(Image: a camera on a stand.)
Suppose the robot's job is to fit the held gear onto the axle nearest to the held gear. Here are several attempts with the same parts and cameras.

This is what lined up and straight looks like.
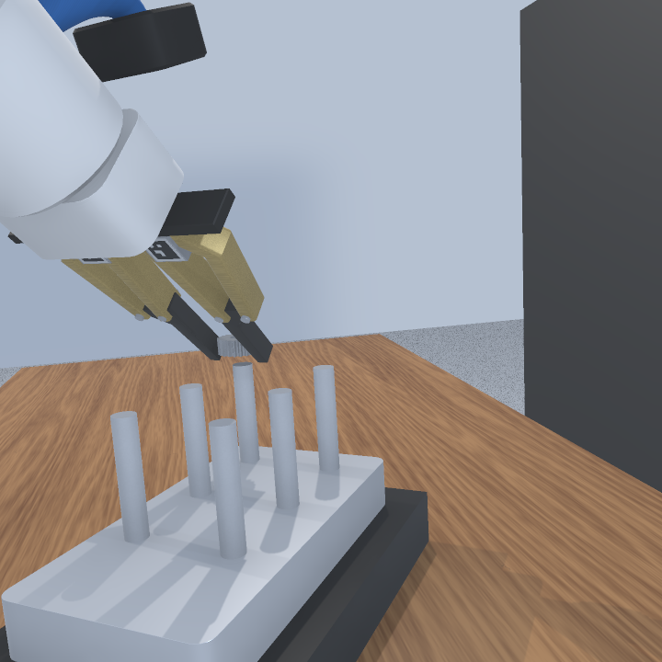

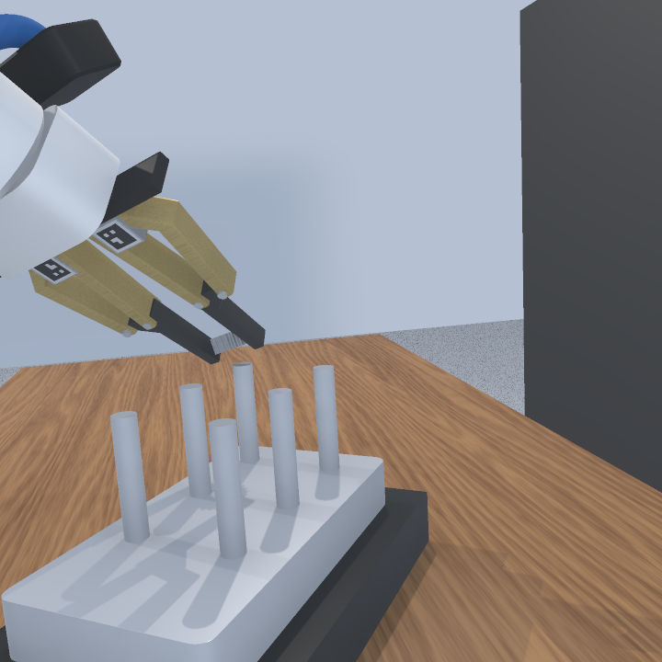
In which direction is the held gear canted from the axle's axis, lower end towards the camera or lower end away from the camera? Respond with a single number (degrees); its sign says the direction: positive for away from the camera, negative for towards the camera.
-10
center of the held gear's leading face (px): [237, 346]

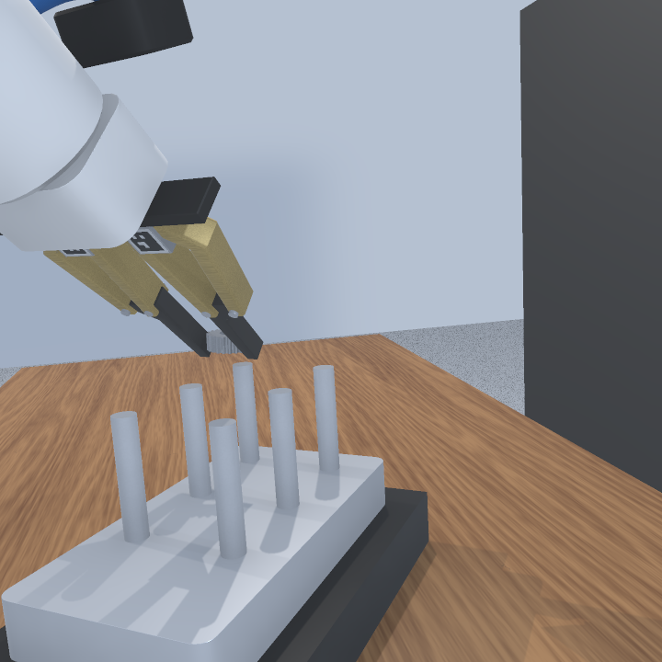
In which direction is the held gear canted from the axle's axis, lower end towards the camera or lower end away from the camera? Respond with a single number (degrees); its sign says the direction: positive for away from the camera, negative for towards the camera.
2
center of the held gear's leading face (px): [230, 348]

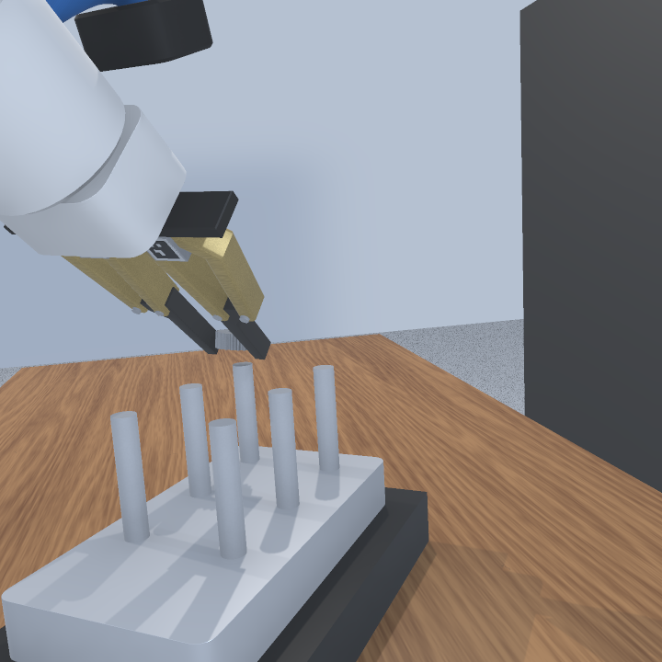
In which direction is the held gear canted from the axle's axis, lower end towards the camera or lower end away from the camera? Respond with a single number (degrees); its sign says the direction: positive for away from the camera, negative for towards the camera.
-2
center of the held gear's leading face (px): [238, 347]

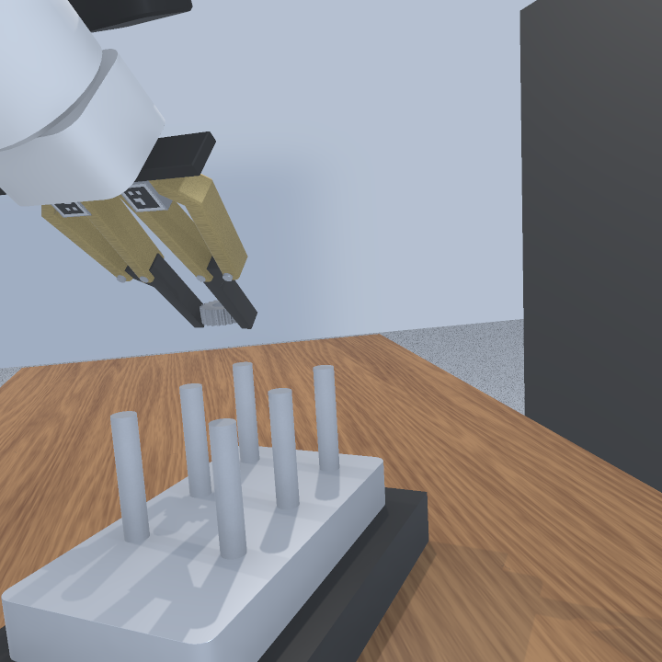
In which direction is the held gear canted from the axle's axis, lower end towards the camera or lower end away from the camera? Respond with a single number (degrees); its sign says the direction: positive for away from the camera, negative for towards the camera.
6
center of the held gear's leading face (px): [225, 319]

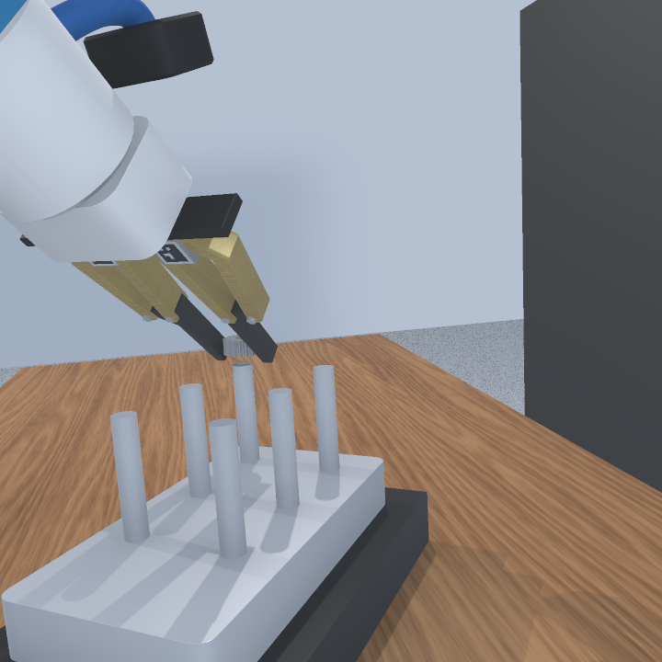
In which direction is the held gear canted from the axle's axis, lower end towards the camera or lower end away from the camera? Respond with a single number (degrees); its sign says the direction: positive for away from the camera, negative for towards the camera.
0
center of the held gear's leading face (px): [246, 352]

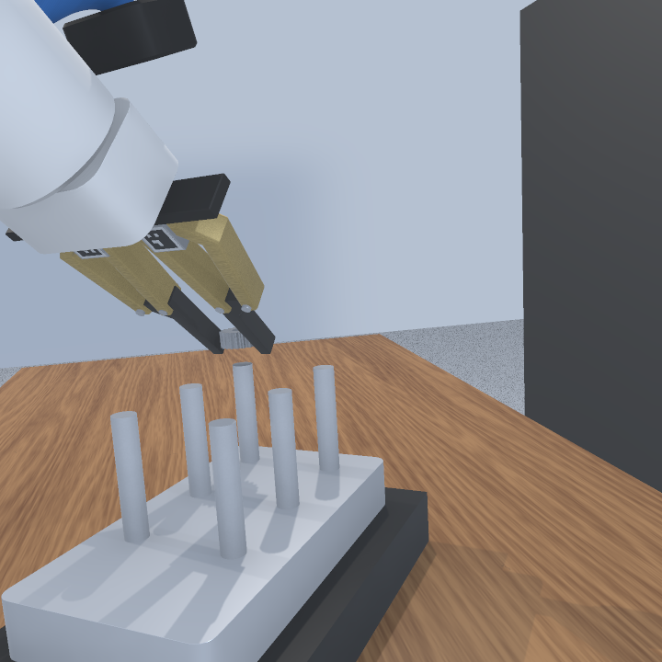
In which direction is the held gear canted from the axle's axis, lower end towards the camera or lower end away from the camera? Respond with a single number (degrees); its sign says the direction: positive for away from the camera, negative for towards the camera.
-1
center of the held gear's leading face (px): [244, 344]

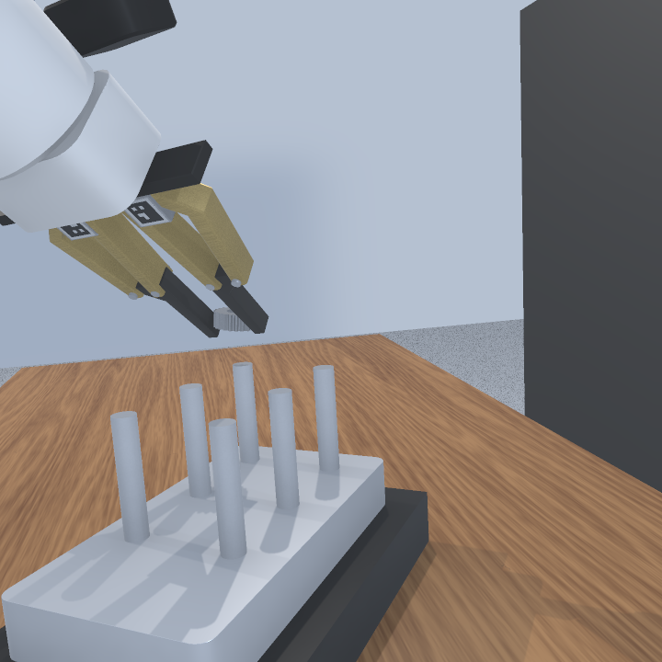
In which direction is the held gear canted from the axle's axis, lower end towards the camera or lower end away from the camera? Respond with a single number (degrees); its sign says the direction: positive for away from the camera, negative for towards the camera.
4
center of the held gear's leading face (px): [236, 326]
